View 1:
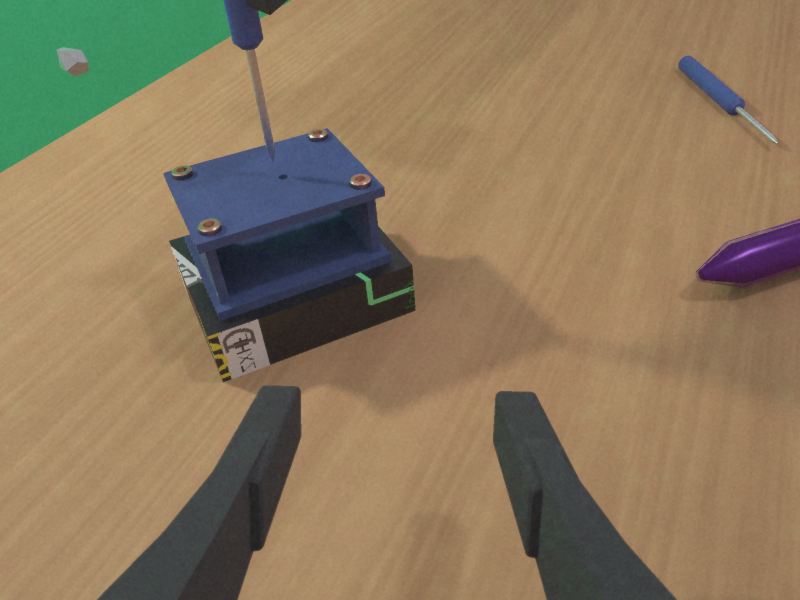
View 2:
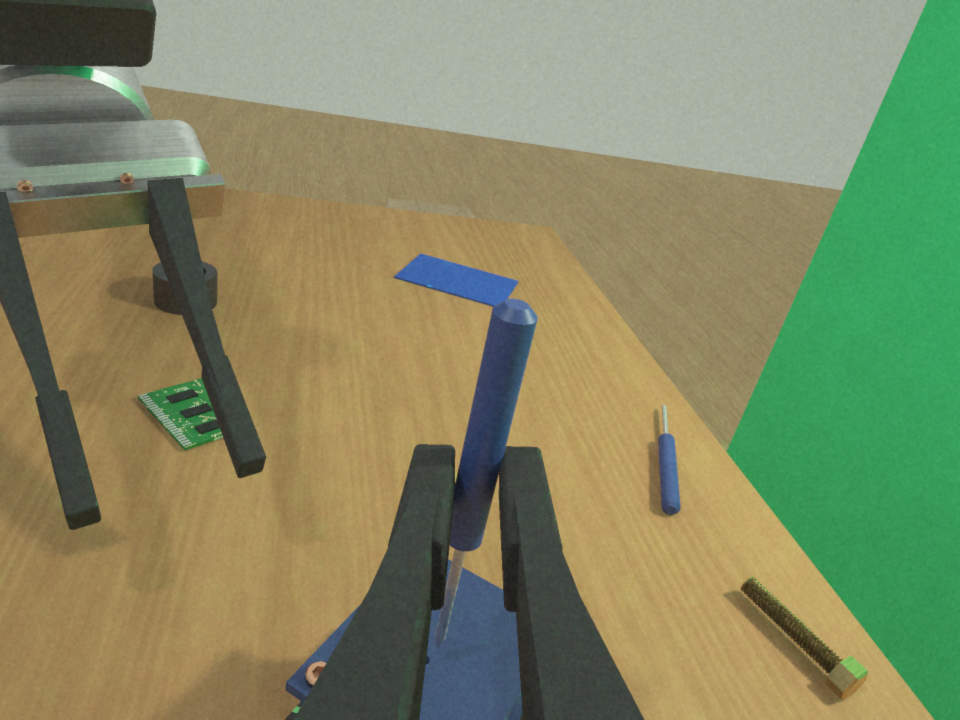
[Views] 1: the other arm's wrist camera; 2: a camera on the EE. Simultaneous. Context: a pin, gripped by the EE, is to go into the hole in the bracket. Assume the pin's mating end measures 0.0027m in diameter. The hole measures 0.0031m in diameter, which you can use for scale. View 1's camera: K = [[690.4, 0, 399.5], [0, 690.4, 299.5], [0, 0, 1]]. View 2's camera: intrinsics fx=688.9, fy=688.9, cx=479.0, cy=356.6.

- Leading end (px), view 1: (273, 161)
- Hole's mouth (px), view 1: (283, 176)
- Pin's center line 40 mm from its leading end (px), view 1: (246, 33)
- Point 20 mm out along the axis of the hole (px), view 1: (271, 118)
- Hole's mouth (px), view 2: (423, 659)
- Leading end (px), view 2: (437, 647)
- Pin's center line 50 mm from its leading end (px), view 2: (472, 498)
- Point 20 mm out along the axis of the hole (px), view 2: (435, 606)
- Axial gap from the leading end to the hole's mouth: 5 mm
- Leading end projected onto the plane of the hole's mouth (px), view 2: (434, 660)
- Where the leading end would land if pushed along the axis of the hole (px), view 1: (276, 175)
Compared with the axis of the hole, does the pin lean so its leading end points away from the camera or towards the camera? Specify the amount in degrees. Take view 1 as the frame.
0 deg
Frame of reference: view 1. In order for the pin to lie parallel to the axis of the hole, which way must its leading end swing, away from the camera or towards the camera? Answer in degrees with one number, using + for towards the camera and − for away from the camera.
0
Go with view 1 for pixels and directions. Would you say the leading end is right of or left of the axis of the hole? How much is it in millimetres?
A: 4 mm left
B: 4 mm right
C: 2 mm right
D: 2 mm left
D
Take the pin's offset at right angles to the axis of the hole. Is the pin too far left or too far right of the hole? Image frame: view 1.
left
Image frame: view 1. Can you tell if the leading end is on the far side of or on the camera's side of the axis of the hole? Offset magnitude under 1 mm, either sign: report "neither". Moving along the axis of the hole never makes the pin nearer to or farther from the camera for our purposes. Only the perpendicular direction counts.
Far side
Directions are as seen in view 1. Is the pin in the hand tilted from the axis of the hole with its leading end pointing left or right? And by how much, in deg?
0 deg
